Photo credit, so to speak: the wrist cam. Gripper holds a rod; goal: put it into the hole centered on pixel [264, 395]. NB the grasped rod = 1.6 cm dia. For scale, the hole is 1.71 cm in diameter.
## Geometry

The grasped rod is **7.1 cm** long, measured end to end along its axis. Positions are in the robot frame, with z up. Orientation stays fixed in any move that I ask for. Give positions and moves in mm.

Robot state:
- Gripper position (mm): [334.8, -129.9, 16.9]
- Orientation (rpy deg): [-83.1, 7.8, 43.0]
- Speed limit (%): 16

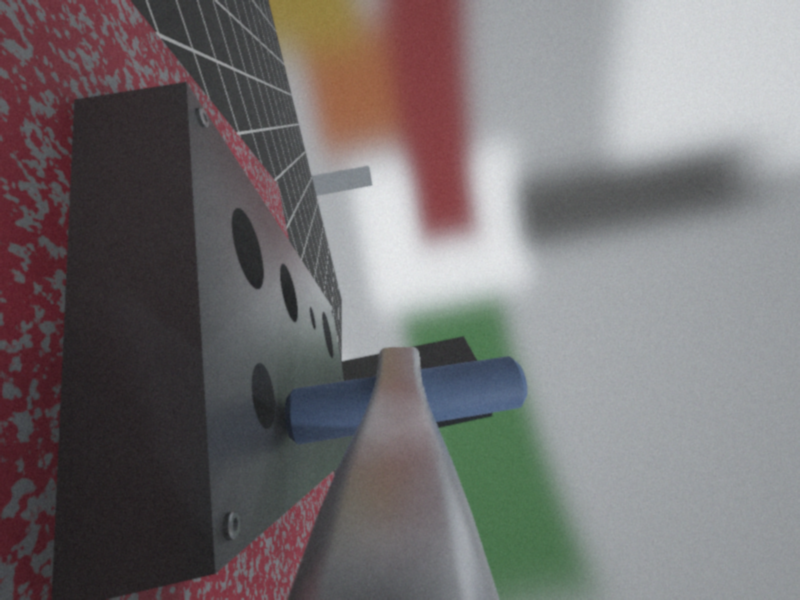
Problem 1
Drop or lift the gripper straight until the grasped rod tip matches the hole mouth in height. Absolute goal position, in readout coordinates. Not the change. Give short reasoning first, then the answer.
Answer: Now at [334.8, -129.9, 16.9]
Move by [0.0, 0.0, -1.6]
x: 334.8 + 0.0 = 334.8
y: -129.9 + 0.0 = -129.9
z: 16.9 - 1.6 = 15.3
So: [334.8, -129.9, 15.3]
